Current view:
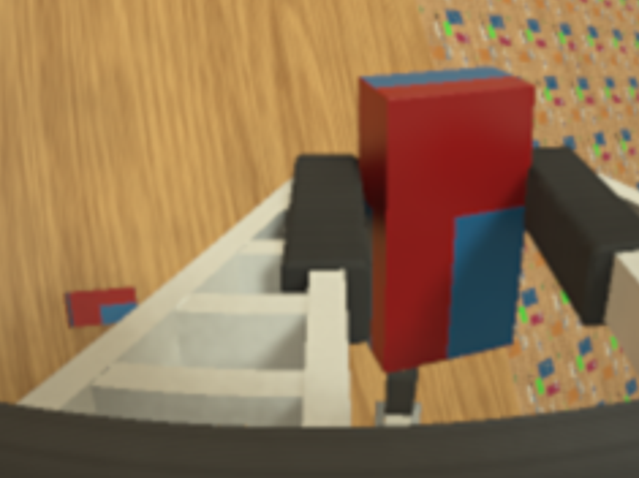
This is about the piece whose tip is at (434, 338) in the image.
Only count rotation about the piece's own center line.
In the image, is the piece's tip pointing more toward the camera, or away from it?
away

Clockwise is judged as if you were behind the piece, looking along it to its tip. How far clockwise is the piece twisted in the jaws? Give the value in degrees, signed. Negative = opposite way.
-14.6

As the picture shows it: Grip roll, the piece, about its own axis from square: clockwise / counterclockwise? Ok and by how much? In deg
14.6° counterclockwise

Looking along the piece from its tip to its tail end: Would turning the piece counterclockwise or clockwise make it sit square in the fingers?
counterclockwise
